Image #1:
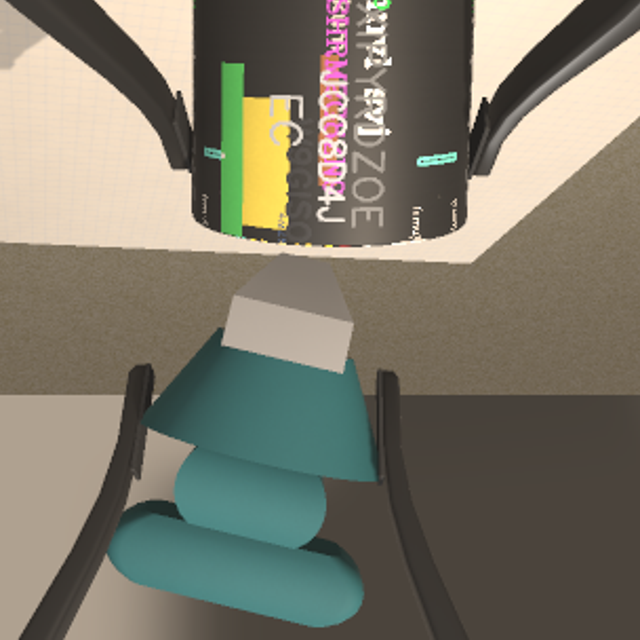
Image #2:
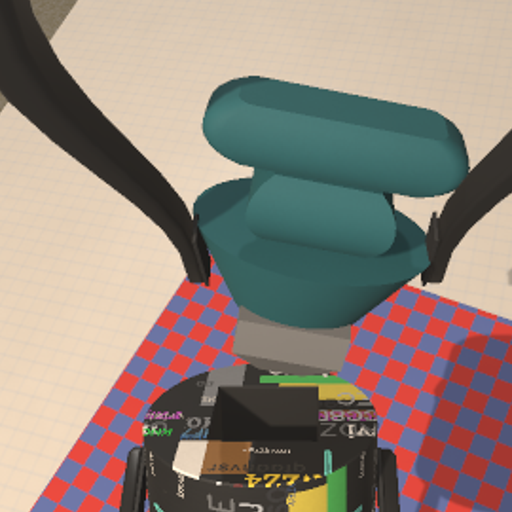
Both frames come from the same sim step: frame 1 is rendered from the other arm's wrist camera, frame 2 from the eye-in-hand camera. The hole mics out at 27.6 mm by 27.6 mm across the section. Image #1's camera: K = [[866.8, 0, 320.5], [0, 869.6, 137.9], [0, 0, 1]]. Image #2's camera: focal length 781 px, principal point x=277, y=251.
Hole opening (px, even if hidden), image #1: x=323, y=212
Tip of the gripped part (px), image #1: x=305, y=259
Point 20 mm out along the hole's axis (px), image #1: x=322, y=297
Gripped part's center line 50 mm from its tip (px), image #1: x=255, y=474
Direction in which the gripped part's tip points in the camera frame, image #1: [0.22, -0.95, 0.20]
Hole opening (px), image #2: x=265, y=411
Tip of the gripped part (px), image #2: x=281, y=357
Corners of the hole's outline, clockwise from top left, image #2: x=220, y=386, x=317, y=387, x=317, y=440, x=207, y=439
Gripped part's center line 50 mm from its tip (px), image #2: x=319, y=206
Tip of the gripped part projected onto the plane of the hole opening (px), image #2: x=282, y=399
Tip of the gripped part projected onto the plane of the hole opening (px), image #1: x=306, y=206

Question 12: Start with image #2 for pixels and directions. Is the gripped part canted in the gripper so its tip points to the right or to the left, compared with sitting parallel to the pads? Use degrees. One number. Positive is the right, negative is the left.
-11.7

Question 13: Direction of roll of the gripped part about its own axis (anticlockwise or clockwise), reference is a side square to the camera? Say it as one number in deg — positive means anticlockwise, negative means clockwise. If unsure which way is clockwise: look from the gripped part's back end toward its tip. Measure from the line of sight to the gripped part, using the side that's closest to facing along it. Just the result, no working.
6.3

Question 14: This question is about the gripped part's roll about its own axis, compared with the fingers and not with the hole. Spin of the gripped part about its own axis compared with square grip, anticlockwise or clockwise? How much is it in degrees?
Clockwise, 1.9 degrees

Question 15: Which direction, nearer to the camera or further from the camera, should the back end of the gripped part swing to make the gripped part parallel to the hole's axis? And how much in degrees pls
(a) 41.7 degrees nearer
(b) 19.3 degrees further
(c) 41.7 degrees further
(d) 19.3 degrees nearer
b

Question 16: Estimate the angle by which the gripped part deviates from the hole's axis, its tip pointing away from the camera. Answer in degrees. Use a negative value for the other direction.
19.3

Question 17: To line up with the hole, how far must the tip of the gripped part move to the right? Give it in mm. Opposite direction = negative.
-4.6

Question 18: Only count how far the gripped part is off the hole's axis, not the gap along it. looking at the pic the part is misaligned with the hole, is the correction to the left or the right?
to the left

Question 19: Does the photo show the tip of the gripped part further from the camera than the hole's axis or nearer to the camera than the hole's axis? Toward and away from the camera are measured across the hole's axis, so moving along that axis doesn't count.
Further

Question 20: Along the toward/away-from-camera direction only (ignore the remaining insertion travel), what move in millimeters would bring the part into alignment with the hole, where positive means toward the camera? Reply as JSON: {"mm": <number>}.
{"mm": 6.5}

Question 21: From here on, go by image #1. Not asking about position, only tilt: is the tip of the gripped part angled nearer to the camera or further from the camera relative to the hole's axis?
Further

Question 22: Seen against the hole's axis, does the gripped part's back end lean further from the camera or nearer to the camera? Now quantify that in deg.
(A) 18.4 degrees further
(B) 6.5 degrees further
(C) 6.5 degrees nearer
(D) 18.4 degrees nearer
D
